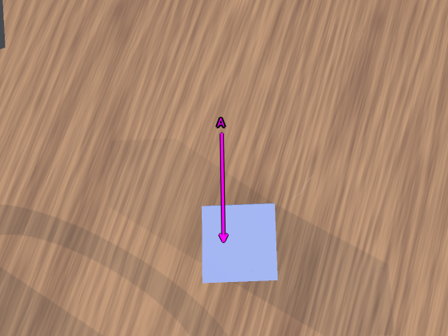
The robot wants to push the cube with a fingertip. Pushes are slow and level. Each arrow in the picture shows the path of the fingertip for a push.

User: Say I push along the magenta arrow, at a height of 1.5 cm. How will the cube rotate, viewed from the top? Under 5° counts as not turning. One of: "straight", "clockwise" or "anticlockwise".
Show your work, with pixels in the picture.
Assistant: The push goes from (221, 133) to (223, 241).
In the picture, it goes mostly down.
The center of mass is at (241, 239).
The push's line passes left of the center of mass.
Pushing down, left of the center of mass, turns it counterclockwise.
Answer: anticlockwise
